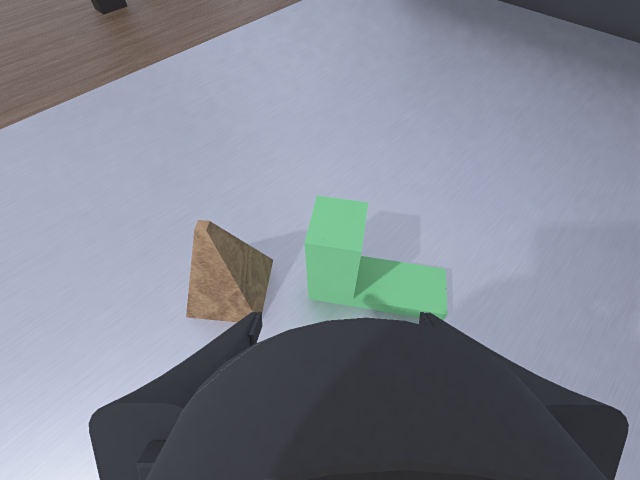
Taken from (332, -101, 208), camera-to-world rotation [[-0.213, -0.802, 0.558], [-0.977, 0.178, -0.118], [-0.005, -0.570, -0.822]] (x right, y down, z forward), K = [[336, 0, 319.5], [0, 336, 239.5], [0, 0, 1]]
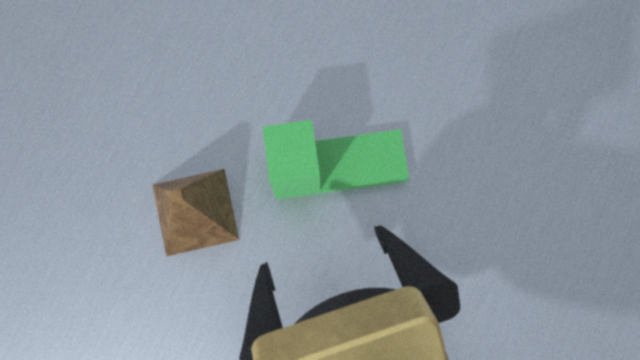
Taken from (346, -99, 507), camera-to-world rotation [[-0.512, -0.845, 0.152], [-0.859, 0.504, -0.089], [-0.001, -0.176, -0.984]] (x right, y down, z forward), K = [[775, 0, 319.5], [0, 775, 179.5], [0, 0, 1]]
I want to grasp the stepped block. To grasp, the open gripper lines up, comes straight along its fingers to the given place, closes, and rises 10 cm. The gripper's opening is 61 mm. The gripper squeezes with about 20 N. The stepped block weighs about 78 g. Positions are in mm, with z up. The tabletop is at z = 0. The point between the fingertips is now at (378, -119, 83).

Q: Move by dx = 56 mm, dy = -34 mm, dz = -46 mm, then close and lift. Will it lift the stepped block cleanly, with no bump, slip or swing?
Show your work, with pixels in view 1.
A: Open fingertips: (317, 249) and (418, 249)
Their height above the table: 37 mm
Way in: a finger hits the stepped block at (316, 257).
Answer: No

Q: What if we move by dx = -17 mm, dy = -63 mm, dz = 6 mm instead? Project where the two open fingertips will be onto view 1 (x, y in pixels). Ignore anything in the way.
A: (435, 321) and (601, 321)

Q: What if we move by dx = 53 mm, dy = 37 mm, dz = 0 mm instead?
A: (169, 229) and (300, 229)
